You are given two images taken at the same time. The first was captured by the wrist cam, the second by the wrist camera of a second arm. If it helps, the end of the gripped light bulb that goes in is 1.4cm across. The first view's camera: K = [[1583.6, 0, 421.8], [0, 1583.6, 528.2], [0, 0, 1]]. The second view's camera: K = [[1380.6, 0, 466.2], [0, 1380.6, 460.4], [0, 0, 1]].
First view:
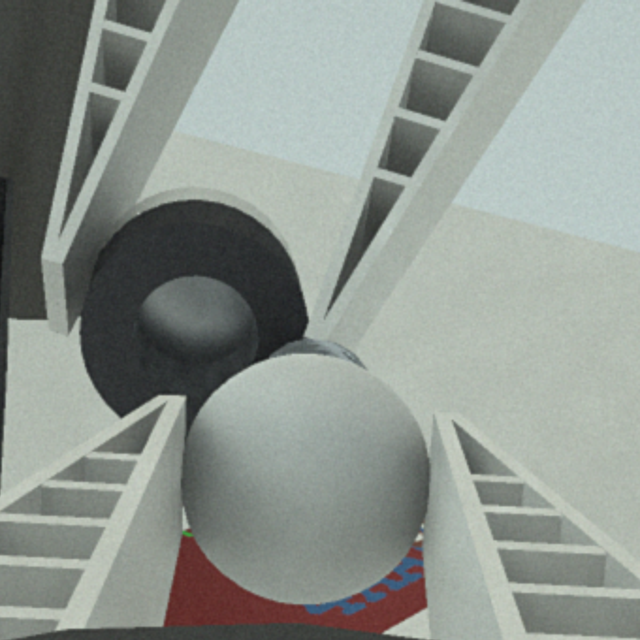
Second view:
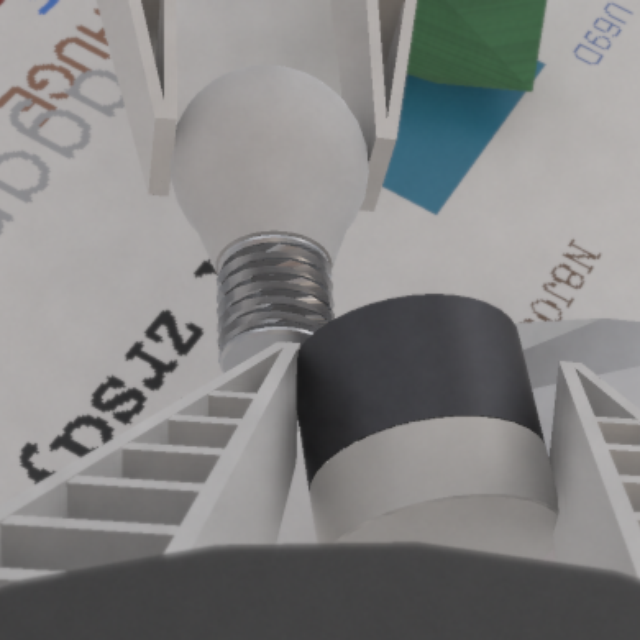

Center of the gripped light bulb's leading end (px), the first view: [313, 393]
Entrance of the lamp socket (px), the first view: [196, 337]
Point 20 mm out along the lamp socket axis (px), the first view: [195, 386]
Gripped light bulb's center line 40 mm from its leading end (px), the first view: [302, 517]
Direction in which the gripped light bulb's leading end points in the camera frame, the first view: [-0.04, -0.37, 0.93]
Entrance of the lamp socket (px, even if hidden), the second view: [406, 360]
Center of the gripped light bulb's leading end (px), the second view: [278, 364]
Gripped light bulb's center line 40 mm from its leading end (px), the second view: [267, 104]
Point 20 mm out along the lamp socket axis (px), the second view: [379, 221]
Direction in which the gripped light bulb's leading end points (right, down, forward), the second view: [0.10, 0.88, -0.47]
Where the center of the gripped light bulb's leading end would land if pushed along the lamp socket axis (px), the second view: [281, 387]
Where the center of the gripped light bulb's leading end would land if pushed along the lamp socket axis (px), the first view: [312, 386]
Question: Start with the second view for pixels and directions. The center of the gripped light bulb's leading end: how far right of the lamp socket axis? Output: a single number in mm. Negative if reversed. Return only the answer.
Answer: -15
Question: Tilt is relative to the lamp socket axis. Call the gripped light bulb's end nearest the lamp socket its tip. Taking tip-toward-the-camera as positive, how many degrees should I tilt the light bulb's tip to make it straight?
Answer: -2 degrees
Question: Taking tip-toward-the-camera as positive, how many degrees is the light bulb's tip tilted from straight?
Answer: 2 degrees
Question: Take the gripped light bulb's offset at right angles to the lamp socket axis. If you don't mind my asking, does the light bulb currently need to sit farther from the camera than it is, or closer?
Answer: closer
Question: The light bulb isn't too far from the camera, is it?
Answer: Yes, it is.
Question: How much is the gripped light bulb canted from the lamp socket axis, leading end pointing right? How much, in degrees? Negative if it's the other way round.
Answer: -5
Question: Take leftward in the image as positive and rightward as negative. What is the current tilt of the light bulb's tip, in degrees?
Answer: 5°
